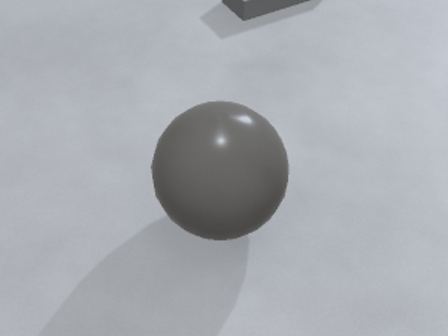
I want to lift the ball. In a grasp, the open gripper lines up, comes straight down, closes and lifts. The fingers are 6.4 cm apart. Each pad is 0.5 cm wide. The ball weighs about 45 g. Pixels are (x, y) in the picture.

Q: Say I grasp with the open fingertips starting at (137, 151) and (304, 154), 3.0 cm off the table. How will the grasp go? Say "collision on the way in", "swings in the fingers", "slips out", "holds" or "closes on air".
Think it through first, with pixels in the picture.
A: Way in: clear.
The fingers overlap it by 2.2 cm from their tips.
Width at the pads: 5.0 cm
Once gripped, the pads press on it about 15° from head-on.
Weight: about 45 g
Center of mass: (220, 170), 0.5 cm horizontally from the middle of where it's gripped
The pads can hold that.
Answer: holds
